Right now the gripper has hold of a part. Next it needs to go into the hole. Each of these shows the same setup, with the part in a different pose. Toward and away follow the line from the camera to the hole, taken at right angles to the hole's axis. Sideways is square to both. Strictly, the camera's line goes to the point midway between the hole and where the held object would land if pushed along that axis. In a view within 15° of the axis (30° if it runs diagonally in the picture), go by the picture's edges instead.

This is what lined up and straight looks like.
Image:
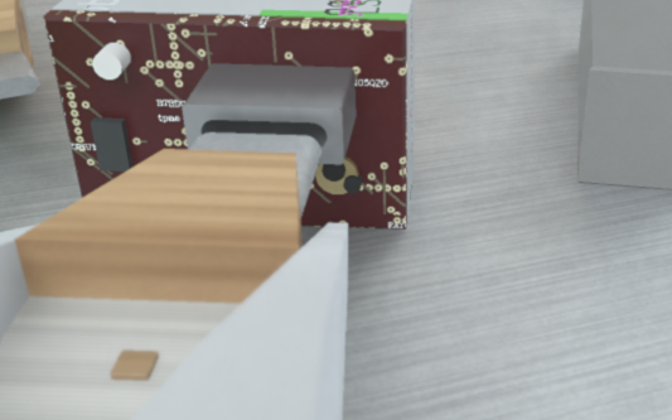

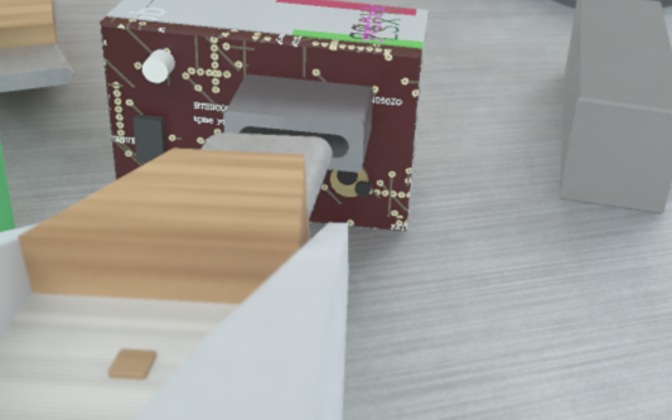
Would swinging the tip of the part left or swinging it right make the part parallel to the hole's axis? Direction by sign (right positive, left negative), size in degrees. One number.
-2
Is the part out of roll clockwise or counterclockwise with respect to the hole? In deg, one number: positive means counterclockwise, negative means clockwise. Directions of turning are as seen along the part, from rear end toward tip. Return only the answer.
+4
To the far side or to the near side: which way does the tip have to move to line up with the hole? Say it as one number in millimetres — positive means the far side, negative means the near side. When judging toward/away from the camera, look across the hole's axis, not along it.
+8.8
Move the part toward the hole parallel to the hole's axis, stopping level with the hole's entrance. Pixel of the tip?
[294, 91]

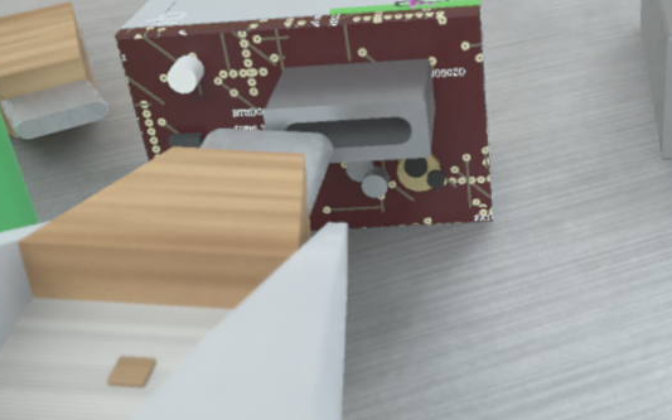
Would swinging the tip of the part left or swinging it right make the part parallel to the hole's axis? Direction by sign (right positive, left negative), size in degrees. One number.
-2
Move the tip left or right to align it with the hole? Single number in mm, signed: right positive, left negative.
+9.9
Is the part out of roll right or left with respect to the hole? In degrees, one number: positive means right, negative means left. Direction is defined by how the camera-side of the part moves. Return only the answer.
+6
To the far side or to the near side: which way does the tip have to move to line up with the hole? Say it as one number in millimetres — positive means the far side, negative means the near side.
-5.1
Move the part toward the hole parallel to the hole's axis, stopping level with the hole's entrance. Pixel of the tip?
[272, 139]

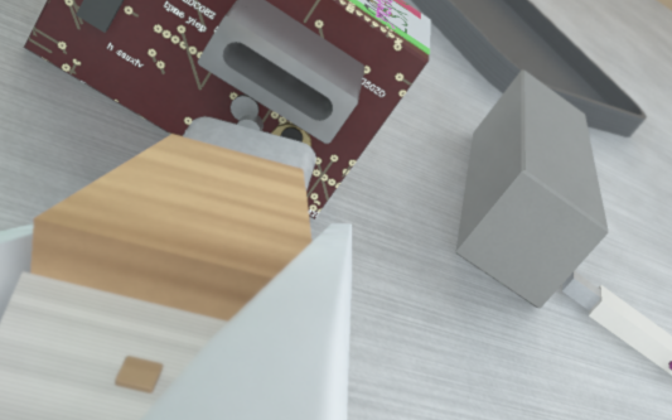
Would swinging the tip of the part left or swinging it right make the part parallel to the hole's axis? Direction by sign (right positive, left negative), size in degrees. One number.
0
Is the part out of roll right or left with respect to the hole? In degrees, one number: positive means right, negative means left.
-19
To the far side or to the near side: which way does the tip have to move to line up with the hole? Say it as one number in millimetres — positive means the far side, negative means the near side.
-5.4
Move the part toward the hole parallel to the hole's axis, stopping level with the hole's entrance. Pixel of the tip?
[267, 112]

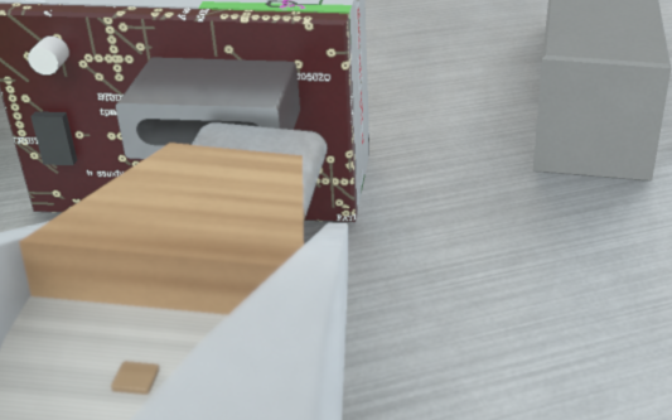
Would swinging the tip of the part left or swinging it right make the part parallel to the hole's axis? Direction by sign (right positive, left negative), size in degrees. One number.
-1
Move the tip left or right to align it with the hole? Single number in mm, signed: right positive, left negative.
-8.5
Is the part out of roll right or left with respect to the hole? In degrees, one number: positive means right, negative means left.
+3
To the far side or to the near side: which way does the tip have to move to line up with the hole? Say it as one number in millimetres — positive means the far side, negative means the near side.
+4.9
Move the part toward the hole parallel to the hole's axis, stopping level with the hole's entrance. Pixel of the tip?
[266, 133]

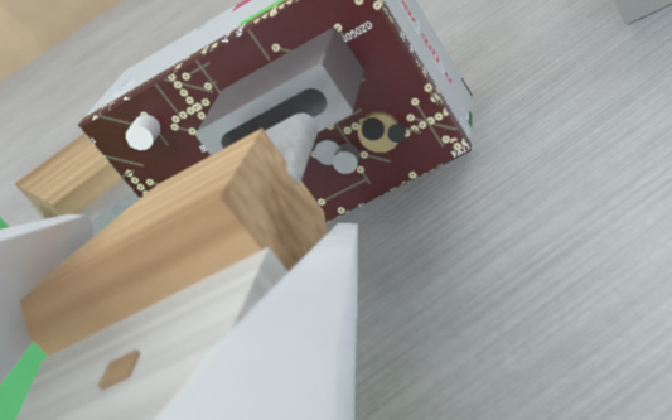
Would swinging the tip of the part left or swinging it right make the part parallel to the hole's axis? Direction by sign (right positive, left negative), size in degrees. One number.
0
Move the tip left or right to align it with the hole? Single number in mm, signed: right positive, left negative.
-0.2
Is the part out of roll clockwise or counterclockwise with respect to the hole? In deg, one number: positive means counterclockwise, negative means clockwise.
0
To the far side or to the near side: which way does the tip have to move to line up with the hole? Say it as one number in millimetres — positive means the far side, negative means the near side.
0.0
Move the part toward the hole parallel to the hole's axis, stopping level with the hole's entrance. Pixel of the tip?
[274, 123]

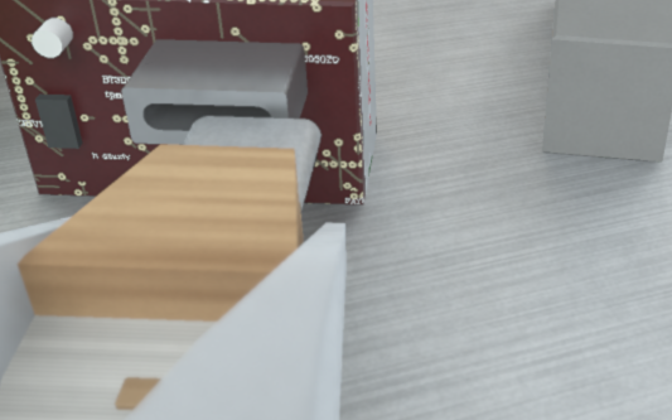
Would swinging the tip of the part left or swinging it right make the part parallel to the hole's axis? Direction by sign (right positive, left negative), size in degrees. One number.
+1
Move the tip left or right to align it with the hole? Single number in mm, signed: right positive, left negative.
-7.0
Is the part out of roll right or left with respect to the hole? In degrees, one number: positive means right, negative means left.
0
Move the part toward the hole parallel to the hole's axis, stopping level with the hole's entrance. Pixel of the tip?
[259, 123]
